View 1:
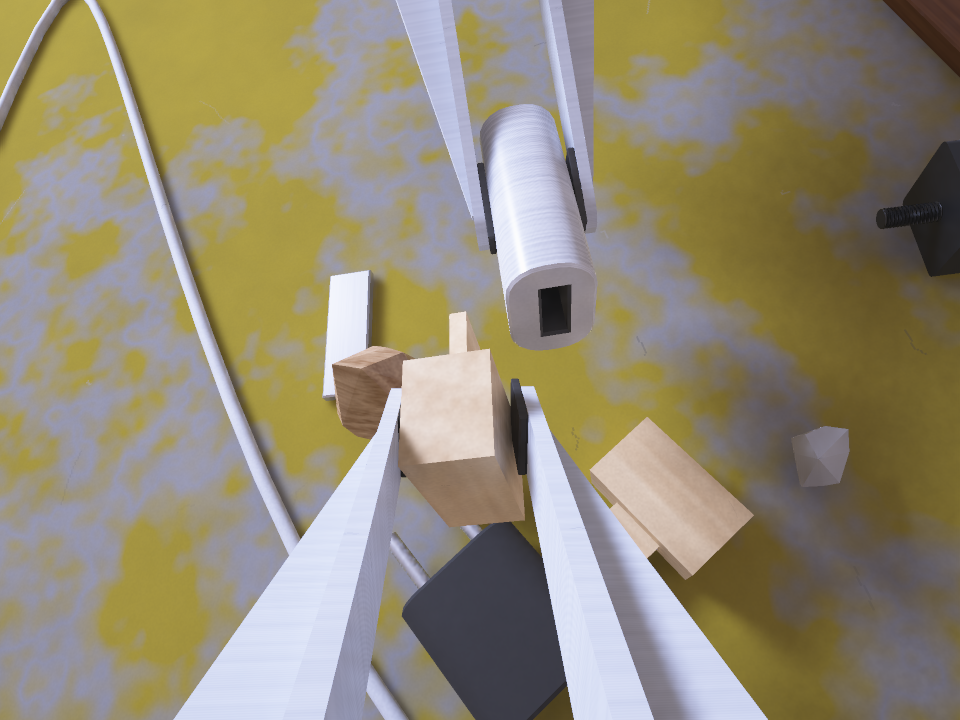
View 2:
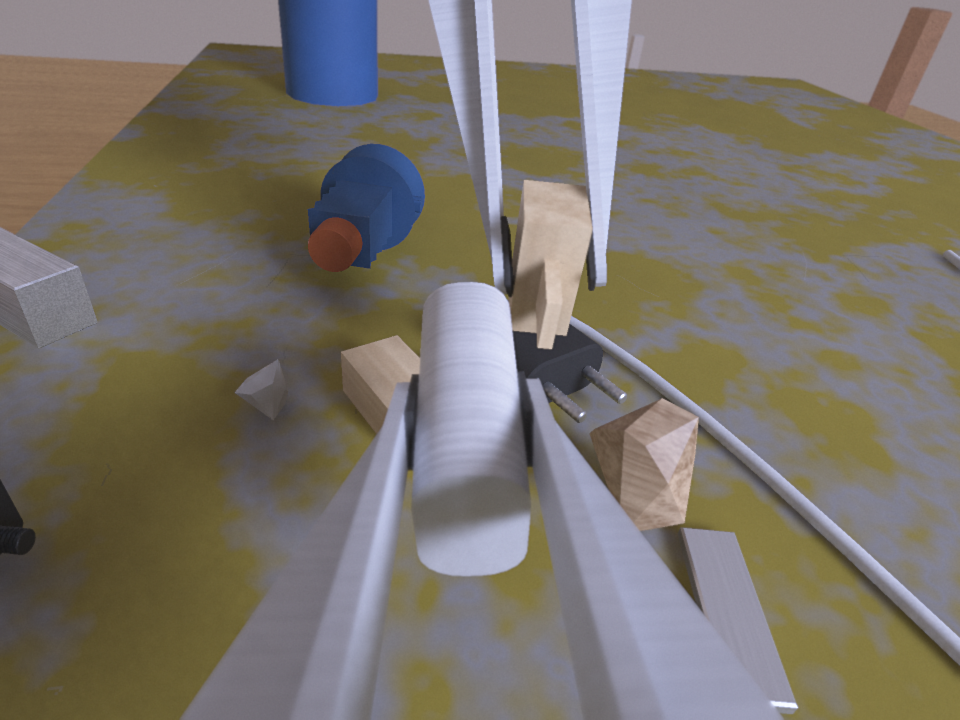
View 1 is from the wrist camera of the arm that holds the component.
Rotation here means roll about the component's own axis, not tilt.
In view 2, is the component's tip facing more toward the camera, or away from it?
Toward
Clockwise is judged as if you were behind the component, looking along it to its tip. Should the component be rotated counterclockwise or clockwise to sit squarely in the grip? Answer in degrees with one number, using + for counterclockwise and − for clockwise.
-13
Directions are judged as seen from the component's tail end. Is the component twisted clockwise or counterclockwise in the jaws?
Counterclockwise
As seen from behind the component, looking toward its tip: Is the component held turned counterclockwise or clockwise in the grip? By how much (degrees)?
13 degrees counterclockwise
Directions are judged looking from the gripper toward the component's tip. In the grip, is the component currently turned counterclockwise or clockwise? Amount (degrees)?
13 degrees counterclockwise
